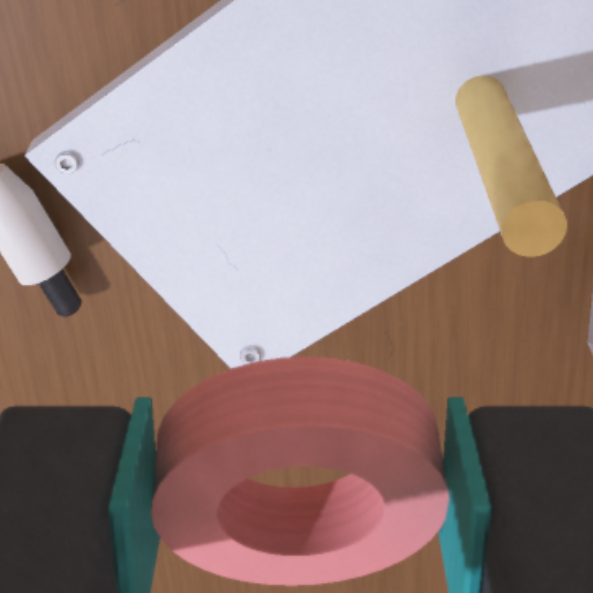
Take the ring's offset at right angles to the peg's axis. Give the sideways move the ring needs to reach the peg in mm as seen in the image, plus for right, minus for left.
+33 mm

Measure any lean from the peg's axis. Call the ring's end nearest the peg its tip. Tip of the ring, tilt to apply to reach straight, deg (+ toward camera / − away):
-14°

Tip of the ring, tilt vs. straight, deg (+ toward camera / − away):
14°

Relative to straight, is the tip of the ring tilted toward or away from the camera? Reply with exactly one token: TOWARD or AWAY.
TOWARD
